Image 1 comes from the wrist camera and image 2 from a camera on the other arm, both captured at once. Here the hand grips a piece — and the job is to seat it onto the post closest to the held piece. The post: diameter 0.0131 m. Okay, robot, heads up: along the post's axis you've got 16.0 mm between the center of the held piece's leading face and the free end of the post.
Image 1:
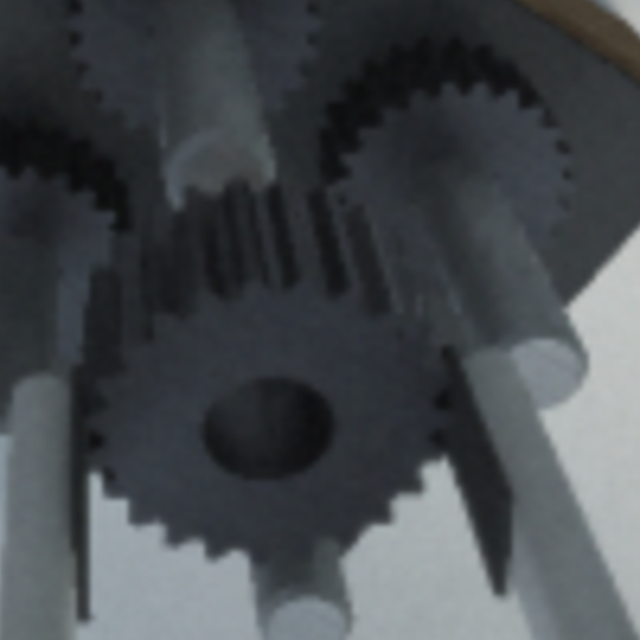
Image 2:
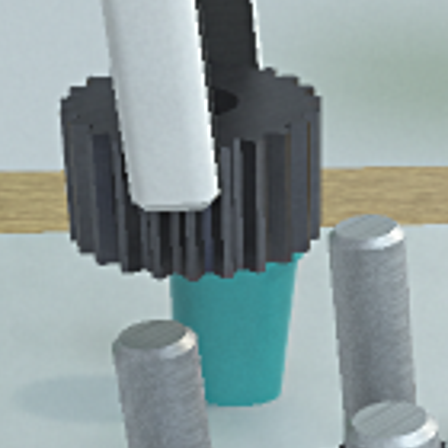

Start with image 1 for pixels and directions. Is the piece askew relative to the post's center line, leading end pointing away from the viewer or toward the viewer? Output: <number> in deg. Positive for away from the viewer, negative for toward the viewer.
-5
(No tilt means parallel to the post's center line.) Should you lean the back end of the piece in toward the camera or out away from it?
toward
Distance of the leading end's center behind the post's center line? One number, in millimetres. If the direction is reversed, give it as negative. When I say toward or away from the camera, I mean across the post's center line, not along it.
9
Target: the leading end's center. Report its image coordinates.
(250, 316)
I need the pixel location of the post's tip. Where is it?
(221, 183)
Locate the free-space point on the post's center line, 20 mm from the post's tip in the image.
(236, 268)
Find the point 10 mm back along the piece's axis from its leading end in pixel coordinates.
(259, 374)
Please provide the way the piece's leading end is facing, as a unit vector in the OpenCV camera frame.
[-0.02, -0.50, 0.87]
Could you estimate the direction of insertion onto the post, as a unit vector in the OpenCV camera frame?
[-0.01, -0.42, 0.91]
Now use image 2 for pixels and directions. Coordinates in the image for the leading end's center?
(196, 228)
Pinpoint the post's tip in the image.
(152, 334)
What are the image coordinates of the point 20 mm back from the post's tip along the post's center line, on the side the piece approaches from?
(133, 209)
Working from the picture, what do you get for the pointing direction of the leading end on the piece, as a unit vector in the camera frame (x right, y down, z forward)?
[-0.01, 0.81, 0.59]
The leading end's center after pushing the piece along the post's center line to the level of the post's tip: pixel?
(209, 327)
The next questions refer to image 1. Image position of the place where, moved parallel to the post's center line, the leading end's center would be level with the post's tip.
(237, 246)
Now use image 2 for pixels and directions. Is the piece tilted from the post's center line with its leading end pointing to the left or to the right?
Left
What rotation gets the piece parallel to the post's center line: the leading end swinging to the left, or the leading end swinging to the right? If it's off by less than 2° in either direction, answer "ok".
Right
